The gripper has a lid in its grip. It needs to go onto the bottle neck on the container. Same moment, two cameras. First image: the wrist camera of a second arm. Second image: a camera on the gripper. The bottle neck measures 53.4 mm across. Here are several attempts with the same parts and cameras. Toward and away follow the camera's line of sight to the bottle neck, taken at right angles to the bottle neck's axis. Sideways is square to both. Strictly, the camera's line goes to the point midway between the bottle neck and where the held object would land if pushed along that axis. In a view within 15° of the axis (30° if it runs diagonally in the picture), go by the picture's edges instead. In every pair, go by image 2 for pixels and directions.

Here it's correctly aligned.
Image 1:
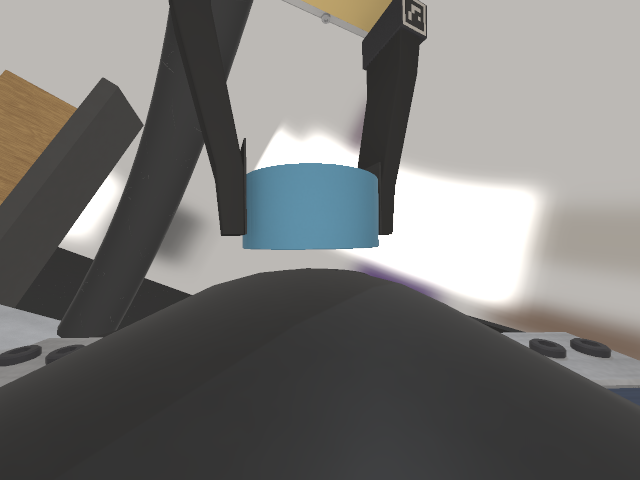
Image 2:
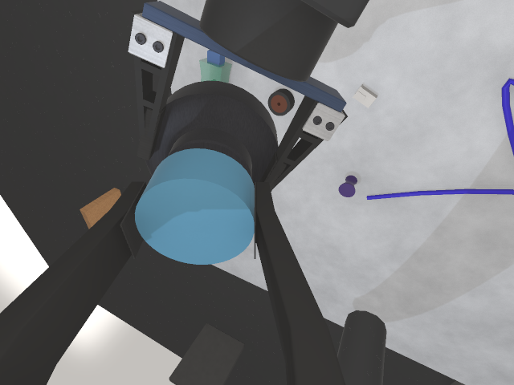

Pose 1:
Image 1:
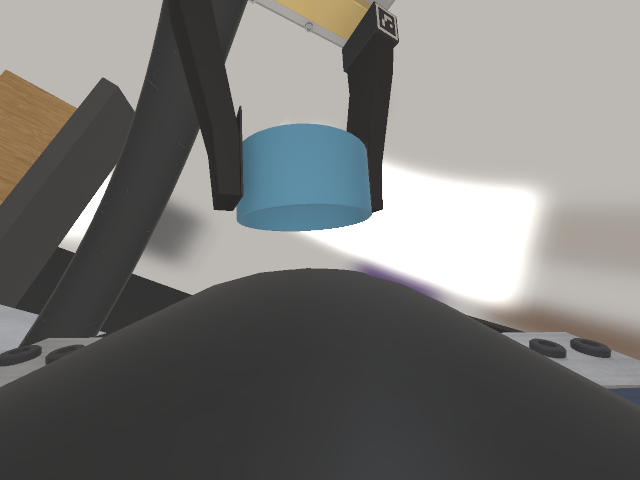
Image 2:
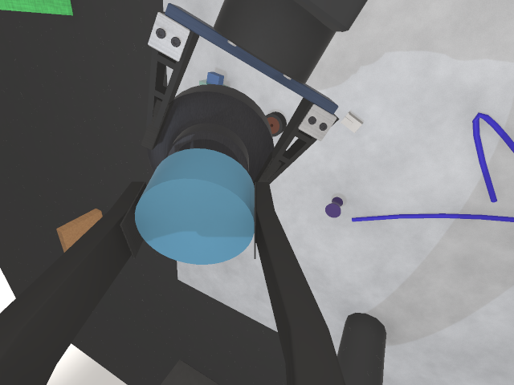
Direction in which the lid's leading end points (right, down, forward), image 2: [-0.01, -0.60, 0.80]

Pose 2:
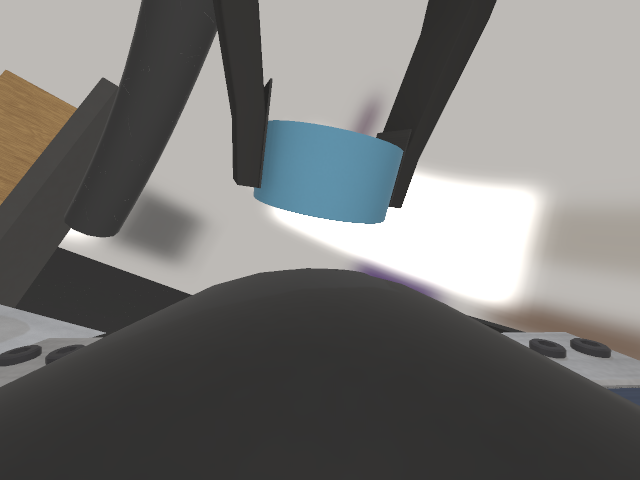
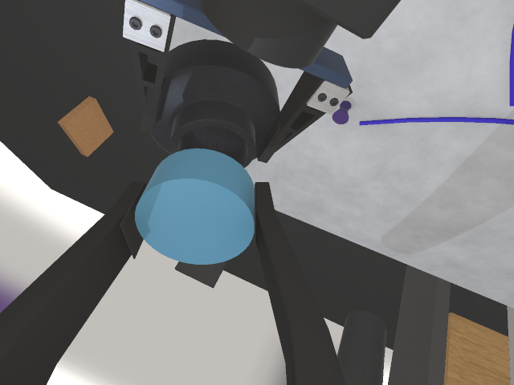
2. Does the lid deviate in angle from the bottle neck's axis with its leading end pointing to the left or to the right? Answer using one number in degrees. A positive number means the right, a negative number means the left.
6
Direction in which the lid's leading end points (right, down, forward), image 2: [-0.01, -0.60, 0.80]

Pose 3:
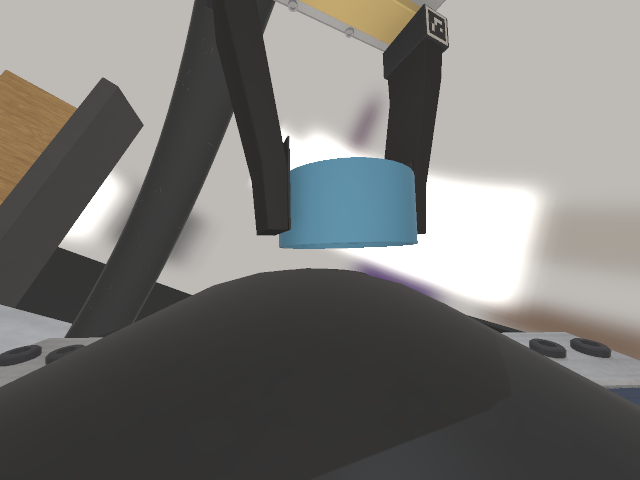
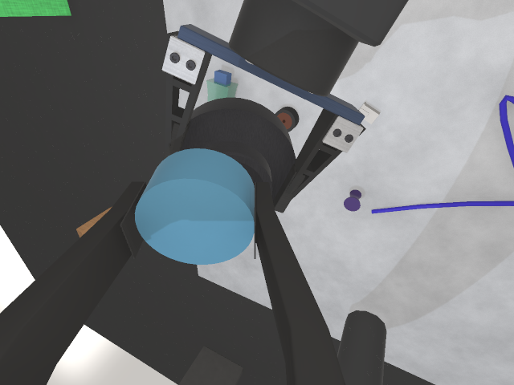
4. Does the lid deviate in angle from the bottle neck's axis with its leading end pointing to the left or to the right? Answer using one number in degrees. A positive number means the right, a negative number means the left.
0
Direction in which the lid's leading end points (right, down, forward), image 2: [-0.01, -0.60, 0.80]

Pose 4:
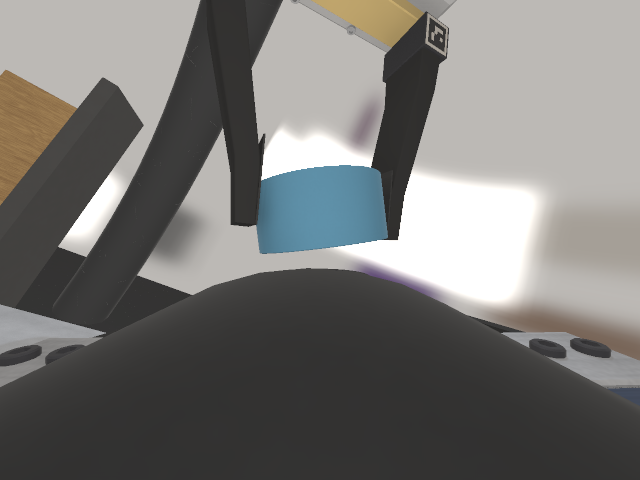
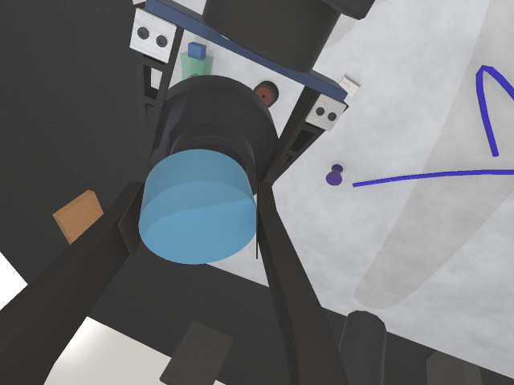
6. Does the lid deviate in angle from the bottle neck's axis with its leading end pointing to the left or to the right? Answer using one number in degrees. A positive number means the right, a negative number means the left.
-6
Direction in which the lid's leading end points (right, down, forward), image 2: [-0.21, -0.63, 0.75]

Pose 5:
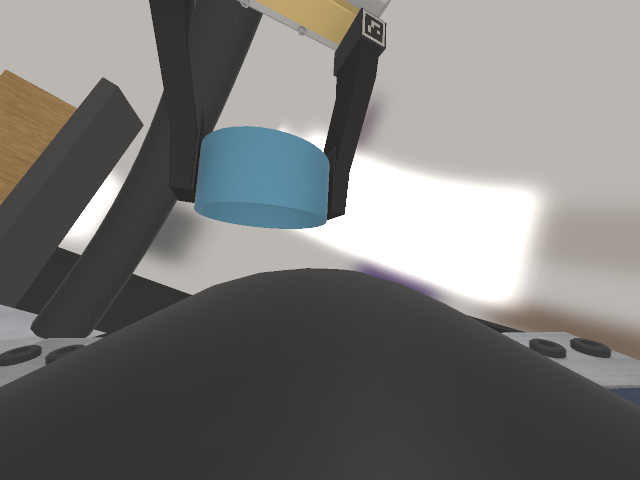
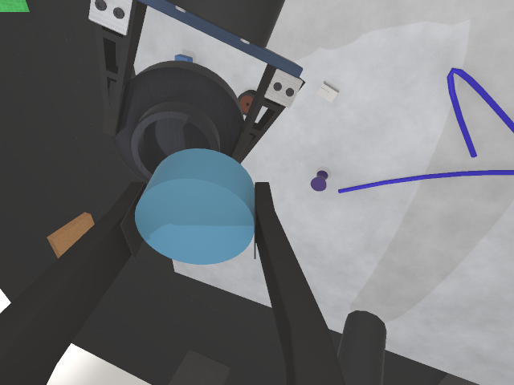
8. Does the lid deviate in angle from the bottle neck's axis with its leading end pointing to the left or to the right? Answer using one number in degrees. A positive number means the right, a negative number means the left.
4
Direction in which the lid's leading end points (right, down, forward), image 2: [-0.01, -0.60, 0.80]
